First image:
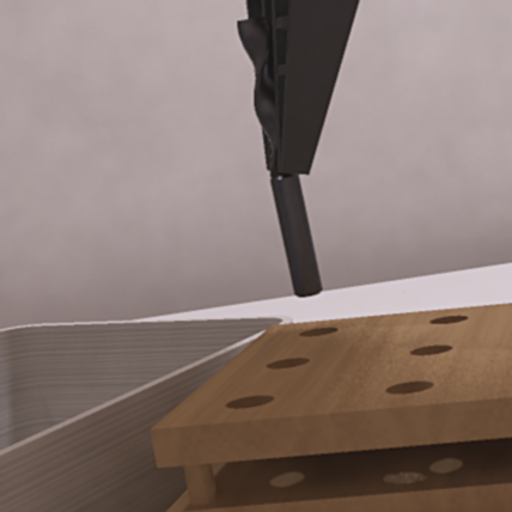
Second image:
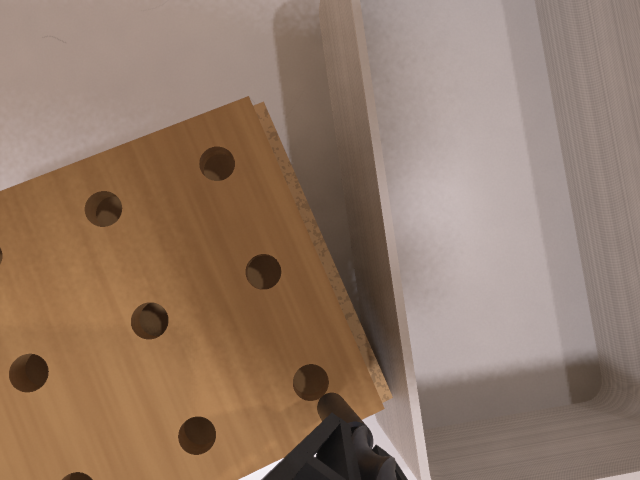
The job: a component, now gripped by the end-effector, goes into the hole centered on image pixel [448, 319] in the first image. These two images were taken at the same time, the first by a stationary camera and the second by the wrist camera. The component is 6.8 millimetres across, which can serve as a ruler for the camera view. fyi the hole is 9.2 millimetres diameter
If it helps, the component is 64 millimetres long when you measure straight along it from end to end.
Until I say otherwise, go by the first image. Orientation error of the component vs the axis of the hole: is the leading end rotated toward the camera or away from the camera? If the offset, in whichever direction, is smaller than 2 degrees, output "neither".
neither
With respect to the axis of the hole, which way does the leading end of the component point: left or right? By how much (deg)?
Right, 3 degrees
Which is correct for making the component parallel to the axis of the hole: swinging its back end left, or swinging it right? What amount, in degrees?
Right, 3 degrees
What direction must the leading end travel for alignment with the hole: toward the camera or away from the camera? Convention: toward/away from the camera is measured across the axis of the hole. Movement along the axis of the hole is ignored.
Toward
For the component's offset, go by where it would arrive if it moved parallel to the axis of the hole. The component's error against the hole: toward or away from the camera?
Away
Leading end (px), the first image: (309, 294)
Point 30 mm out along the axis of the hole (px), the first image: (432, 190)
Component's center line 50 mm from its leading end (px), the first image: (263, 80)
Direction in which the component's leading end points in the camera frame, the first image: [0.16, 0.95, 0.26]
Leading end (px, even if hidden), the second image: (331, 406)
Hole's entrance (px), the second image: (197, 435)
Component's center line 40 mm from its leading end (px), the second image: (370, 464)
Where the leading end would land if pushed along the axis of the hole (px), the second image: (327, 398)
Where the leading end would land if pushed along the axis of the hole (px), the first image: (314, 327)
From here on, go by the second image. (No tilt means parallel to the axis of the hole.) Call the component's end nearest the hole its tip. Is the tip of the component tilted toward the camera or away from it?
away
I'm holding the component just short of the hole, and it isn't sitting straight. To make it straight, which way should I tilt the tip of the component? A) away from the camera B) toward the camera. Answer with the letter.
B
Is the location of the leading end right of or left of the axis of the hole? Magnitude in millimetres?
Right, 31.1 mm
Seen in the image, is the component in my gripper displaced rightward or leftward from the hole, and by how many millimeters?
Rightward, 31.1 mm
